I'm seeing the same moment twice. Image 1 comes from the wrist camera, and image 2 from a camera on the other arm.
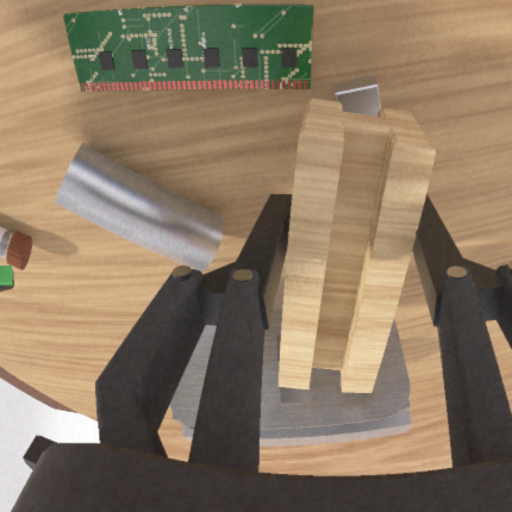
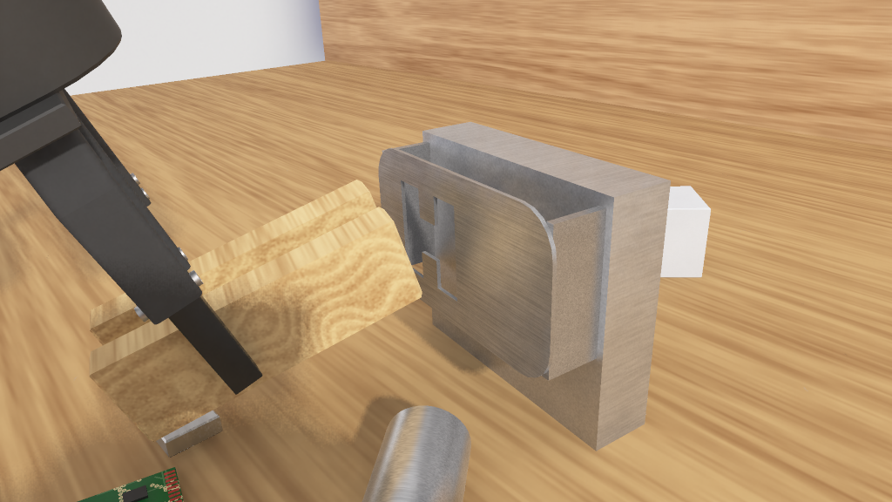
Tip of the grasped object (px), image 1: (324, 359)
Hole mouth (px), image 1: (319, 362)
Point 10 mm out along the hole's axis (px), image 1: (318, 354)
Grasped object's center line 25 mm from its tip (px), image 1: (331, 319)
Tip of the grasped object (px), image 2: (391, 236)
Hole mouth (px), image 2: (428, 239)
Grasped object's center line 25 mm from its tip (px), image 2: (331, 267)
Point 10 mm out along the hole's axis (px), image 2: (405, 245)
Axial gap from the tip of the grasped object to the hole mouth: 14.3 mm
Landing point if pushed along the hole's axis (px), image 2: (424, 227)
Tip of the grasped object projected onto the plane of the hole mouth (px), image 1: (326, 369)
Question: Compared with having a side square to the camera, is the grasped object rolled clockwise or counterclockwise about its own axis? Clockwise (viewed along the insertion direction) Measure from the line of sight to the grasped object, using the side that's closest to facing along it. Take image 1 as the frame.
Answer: Counterclockwise
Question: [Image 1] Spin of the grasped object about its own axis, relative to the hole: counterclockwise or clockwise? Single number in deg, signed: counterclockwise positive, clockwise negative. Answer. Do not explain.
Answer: -7
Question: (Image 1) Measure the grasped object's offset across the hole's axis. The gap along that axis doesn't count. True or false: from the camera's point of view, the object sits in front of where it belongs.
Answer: True
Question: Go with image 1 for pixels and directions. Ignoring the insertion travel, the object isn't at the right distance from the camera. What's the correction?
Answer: Move it farther from the camera.
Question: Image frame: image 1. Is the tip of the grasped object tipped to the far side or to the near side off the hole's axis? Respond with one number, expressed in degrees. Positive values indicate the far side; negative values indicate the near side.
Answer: -18
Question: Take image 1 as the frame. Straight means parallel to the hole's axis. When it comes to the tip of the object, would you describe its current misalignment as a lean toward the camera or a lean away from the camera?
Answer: Toward
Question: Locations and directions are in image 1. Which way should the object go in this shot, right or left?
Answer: It should go left.
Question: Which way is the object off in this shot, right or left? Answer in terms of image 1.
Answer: It's off to the right.
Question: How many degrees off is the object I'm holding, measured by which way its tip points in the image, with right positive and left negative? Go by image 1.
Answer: -11°
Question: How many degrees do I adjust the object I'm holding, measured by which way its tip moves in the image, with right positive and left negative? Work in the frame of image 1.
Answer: 11°
